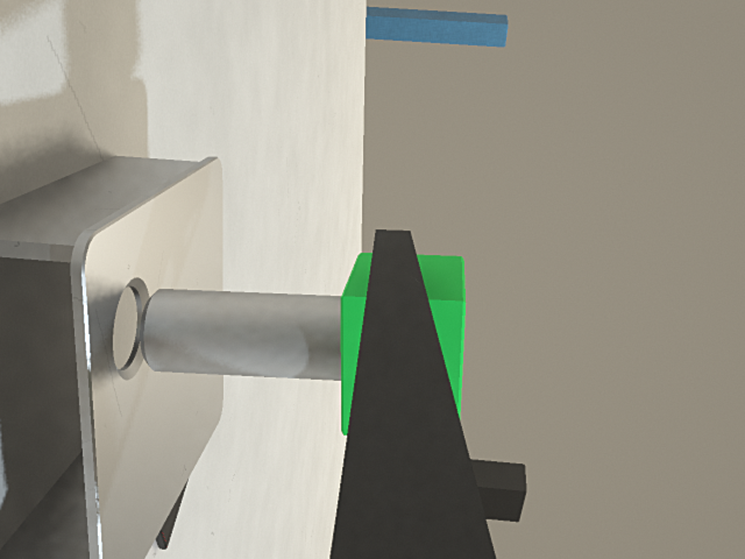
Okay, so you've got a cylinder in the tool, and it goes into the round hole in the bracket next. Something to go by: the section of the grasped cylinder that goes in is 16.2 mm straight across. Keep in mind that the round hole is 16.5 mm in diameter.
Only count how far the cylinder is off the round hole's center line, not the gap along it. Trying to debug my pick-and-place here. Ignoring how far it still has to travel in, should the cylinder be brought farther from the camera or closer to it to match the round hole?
Closer
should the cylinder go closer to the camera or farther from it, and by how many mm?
closer to the camera, 1.0 mm
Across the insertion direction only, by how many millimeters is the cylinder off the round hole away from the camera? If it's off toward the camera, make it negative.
+1.0 mm
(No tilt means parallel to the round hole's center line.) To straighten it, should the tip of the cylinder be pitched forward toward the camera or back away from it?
The tip should be pitched forward toward the camera.
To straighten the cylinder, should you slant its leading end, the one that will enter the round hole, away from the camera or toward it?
toward
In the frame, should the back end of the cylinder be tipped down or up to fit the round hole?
down
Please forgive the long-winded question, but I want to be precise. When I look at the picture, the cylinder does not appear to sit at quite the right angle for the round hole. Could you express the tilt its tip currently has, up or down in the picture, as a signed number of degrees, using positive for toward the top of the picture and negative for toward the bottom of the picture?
-2°
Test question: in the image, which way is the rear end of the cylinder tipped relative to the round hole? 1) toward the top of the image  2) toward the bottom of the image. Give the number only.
1
